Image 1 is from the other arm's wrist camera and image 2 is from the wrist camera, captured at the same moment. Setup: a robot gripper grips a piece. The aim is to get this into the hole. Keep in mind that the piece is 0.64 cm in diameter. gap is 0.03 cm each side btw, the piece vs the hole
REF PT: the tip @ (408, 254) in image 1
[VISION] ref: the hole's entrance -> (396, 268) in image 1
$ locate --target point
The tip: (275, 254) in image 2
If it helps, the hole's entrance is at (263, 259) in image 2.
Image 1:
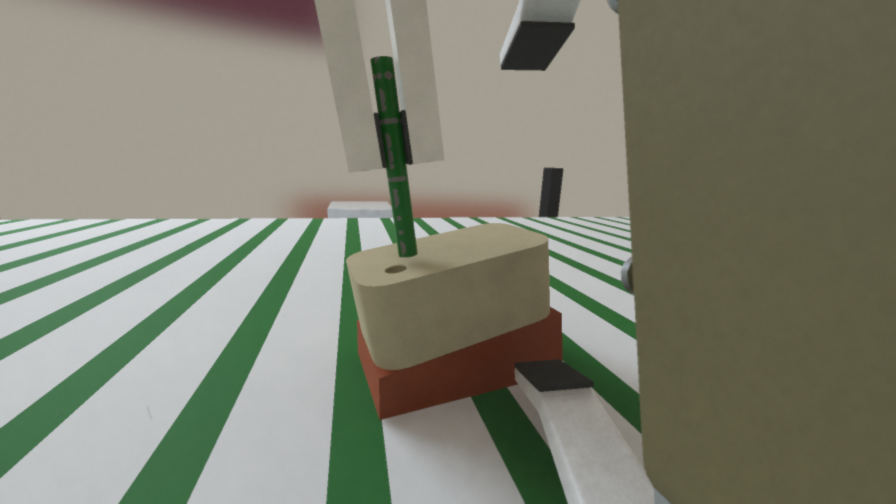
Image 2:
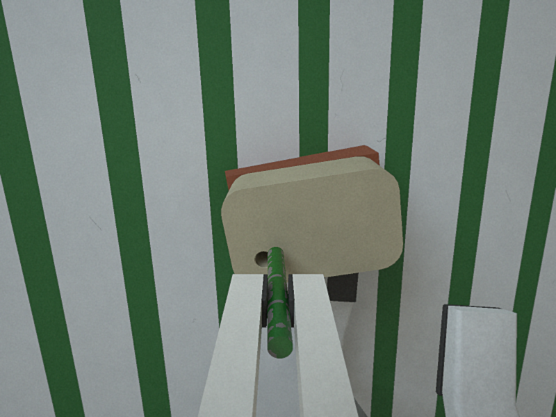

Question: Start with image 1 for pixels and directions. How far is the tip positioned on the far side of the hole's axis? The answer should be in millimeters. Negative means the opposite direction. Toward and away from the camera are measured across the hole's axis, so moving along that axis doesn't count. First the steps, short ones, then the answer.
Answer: Image 1: tip at (408, 254), hole at (396, 268)
Image 2: tip at (275, 254), hole at (263, 259)
Let g be the gap along the axis, d the offset away from image 1's camera, and s the offset to the right in image 1
s ≈ 4.6 mm
In image 1 it looks 3.9 mm out along the axis: 0.94 g + 0.33 d - 0.01 s = 3.9
In image 2 it looks -2.5 mm out along the axis: 0.42 g - 0.91 d - 0.02 s = -2.5
Solving: g = 2.8 mm, d = 3.9 mm
Answer: 3.9

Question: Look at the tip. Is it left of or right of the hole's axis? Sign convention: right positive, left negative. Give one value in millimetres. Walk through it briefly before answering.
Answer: Tip at (408, 254), hole at (396, 268)
Gap along the axis ≈ 2.8 mm
Pushed straight in, it lands at (409, 262)
Its miss has a component of 14.1 px right
Scale that way ≈ 3.09 px/mm
Offset = 14.1 / 3.09 = 4.6 mm
Answer: 4.6

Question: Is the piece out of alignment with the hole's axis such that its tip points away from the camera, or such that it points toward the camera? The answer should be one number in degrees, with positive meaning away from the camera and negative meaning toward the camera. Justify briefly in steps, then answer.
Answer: If it were straight, the piece would be seen about 73° from end-on
It's seen about 74° from end-on
Its rear end leans 74 - 73 = 1° away from the camera, so its tip points toward the camera
Answer: -1

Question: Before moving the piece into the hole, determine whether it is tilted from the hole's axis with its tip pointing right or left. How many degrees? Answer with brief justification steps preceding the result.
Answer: Tip at (408, 254)
50 mm back along its center line: (385, 89)
If it were straight, that would be at (381, 89)
The difference has a component of 4.0 px right
At about 3.51 px/mm, that's 4.0 / 3.51 = 1.1 mm
Its rear end leans asin(1.1 / 50) = 1° that way, so its tip points left
Answer: left, 1 degree
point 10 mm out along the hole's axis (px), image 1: (390, 238)
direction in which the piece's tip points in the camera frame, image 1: [0.10, 0.95, 0.28]
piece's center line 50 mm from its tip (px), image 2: (279, 328)
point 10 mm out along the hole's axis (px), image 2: (262, 271)
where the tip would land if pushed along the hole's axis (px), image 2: (275, 251)

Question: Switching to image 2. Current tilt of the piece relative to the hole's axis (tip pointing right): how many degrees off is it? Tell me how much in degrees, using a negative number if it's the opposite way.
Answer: -1

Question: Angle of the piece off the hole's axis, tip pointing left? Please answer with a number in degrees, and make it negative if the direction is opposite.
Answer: 1

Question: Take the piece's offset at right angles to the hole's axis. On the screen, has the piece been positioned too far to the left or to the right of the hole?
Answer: It has been positioned too far to the right.

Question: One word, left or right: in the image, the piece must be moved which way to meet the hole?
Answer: left
